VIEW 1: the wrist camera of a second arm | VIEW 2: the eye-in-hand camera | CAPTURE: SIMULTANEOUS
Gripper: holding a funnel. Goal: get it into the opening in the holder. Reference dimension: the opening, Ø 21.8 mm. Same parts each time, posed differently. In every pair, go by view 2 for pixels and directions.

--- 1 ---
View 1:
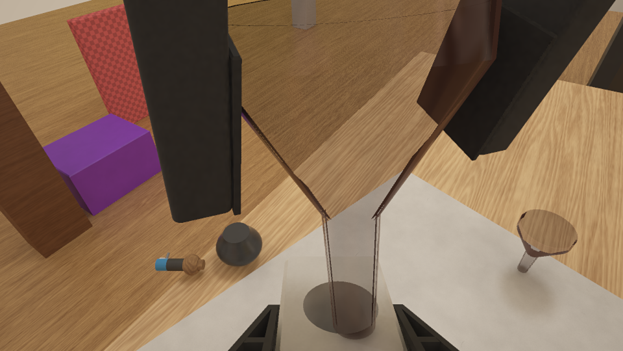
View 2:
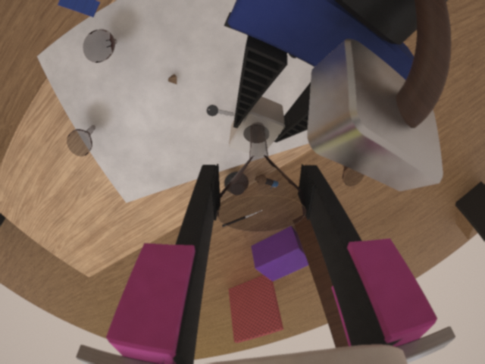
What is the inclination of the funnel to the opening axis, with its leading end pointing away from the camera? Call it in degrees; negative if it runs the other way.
-3
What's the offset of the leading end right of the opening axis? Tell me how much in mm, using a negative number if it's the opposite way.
1
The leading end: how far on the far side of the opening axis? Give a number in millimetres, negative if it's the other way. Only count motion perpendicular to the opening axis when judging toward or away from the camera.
-8
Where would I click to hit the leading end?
[257, 127]

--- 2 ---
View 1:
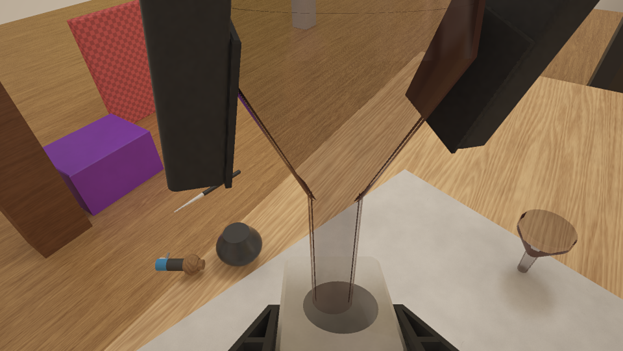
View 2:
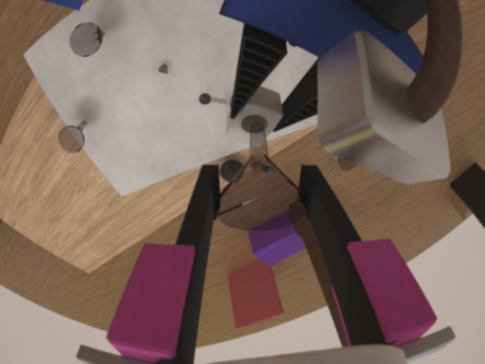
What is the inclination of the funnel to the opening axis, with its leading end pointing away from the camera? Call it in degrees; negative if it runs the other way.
0
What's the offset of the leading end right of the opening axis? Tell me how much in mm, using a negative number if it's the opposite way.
2
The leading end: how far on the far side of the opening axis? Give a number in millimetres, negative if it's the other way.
1
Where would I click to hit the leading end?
[257, 126]

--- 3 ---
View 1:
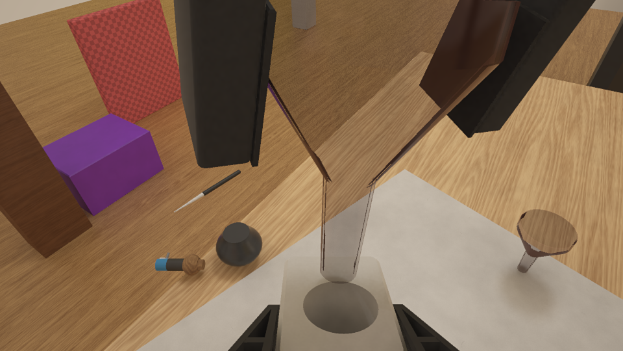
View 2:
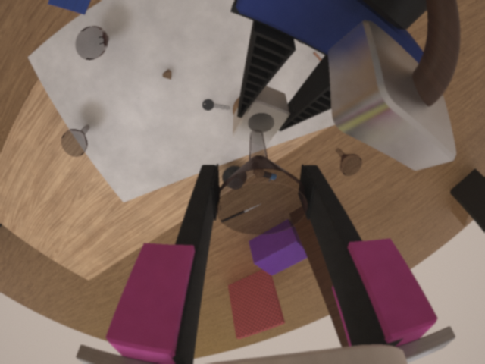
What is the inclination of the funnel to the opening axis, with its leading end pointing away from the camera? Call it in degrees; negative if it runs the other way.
8
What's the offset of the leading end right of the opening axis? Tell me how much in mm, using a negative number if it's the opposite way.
-4
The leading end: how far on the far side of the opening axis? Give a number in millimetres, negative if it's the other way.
8
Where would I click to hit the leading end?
[256, 135]

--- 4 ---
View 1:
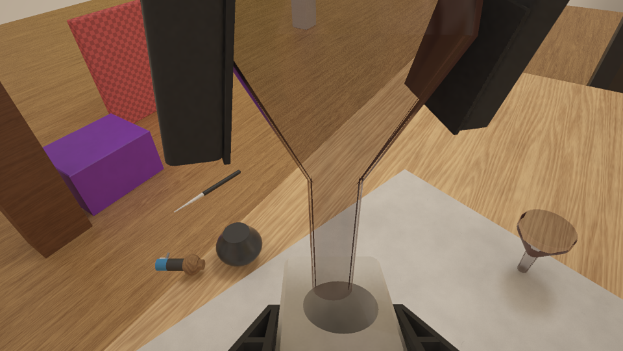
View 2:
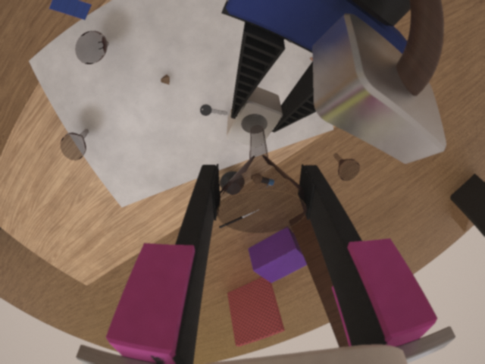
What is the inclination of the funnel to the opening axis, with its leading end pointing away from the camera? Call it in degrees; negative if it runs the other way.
0
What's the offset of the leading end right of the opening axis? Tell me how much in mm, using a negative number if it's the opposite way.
2
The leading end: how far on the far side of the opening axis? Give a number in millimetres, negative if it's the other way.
2
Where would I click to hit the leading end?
[257, 130]

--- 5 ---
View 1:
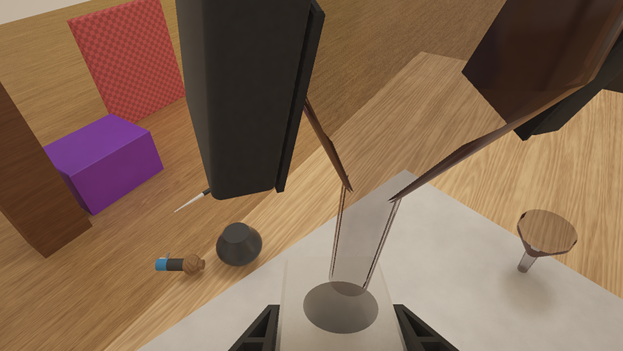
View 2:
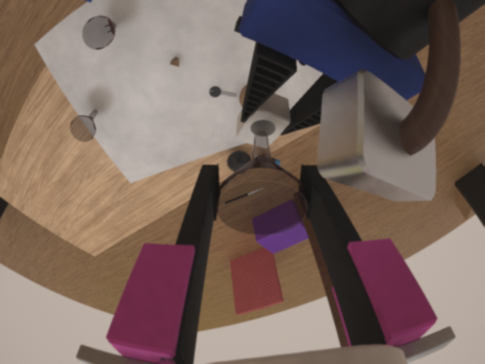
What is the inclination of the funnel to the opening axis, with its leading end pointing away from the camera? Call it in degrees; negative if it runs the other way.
15
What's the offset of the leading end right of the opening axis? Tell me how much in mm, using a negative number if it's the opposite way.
-2
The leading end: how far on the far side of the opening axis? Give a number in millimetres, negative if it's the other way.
-1
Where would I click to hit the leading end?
[261, 135]
